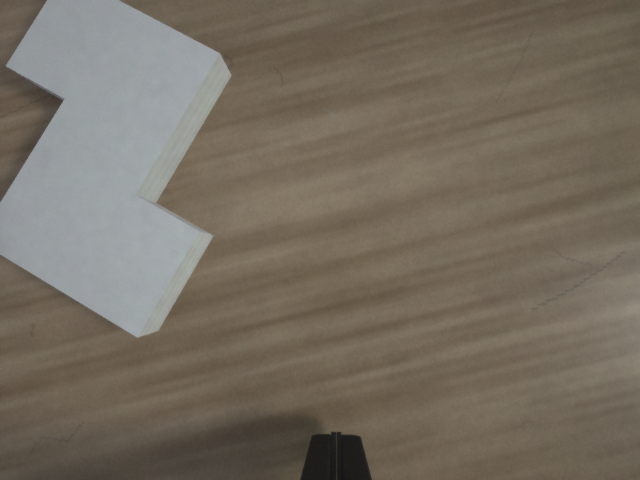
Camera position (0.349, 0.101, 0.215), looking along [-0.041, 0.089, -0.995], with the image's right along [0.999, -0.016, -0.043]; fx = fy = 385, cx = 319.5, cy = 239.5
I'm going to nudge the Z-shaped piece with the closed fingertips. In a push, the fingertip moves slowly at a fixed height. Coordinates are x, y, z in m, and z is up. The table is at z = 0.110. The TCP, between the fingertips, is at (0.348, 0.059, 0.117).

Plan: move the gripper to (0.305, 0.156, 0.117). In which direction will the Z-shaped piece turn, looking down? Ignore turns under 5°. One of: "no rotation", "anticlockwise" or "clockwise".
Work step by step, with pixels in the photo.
The push goes from (336, 447) to (171, 72).
In the photo, it goes mostly up.
The center of mass is at (112, 152).
The push's line passes right of the center of mass.
Pushing up, right of the center of mass, turns it counterclockwise.
Answer: anticlockwise

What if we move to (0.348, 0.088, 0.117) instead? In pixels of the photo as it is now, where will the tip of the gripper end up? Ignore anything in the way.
(333, 324)
